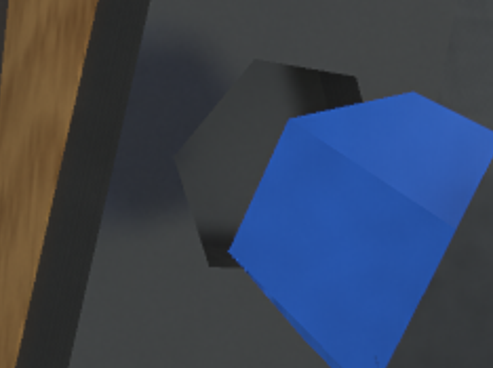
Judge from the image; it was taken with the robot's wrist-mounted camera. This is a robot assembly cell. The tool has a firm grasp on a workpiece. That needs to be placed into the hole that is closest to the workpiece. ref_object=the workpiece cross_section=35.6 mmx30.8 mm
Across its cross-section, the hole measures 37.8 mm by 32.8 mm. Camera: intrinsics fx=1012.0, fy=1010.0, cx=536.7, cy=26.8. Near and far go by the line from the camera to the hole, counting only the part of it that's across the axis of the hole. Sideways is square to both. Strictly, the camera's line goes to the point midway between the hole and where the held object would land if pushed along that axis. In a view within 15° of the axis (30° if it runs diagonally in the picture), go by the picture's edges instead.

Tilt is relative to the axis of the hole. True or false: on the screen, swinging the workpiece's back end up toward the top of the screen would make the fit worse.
False

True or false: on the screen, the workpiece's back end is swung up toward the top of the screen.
False

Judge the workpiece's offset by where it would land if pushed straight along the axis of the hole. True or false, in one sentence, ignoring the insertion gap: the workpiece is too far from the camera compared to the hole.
False, it is not too far from the camera.

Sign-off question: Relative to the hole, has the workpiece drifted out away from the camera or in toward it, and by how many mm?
In toward the camera, 6.2 mm

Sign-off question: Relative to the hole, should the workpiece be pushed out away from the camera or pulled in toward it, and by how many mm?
Out away from the camera, 6.2 mm

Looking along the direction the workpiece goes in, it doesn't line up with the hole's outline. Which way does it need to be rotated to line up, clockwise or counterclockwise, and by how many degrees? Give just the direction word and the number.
clockwise 20
